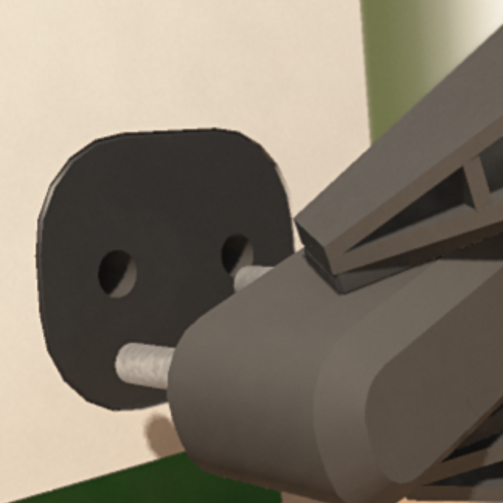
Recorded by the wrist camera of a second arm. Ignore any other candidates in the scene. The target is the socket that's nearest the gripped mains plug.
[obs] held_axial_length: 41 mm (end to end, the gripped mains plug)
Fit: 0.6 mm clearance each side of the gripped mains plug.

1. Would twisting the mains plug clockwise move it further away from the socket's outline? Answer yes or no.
No
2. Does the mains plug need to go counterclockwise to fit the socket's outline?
No
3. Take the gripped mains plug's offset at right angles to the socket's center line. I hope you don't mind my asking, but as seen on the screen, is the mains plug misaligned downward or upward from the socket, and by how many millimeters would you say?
Downward, 6.7 mm
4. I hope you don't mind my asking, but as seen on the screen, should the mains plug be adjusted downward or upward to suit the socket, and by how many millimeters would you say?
Upward, 6.7 mm
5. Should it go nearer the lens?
No
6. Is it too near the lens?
Yes
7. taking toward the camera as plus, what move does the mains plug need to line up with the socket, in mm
-3.3 mm
